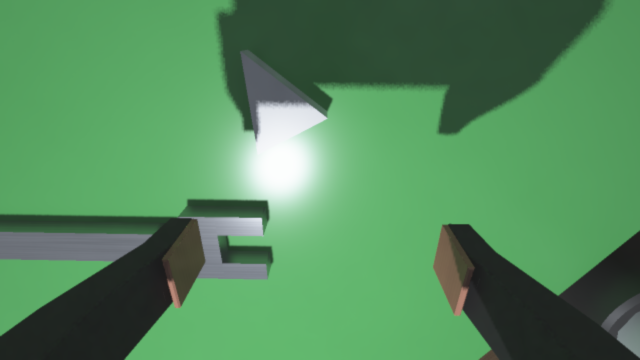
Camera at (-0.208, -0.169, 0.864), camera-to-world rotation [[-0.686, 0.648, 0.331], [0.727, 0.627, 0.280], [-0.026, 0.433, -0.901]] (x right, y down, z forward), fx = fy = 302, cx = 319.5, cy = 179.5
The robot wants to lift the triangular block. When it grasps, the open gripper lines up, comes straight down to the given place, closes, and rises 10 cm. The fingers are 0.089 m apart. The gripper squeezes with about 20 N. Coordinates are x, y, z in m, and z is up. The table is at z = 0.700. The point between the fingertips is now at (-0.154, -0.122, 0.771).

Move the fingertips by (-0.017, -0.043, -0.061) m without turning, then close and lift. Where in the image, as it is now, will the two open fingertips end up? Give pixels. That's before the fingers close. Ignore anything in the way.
(195, 97) and (371, 100)

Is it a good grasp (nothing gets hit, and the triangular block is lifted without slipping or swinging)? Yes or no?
Yes

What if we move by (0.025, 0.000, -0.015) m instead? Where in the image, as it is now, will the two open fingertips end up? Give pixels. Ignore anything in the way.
(184, 251) and (380, 256)

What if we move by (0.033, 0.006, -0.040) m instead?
(205, 236) and (370, 239)

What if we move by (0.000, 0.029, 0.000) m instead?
(262, 281) and (482, 287)

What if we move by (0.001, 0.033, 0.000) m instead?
(268, 288) and (485, 293)

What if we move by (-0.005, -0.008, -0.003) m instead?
(194, 215) and (432, 220)

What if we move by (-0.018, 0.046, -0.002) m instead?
(322, 275) and (541, 280)

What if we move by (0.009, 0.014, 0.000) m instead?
(218, 273) and (439, 278)
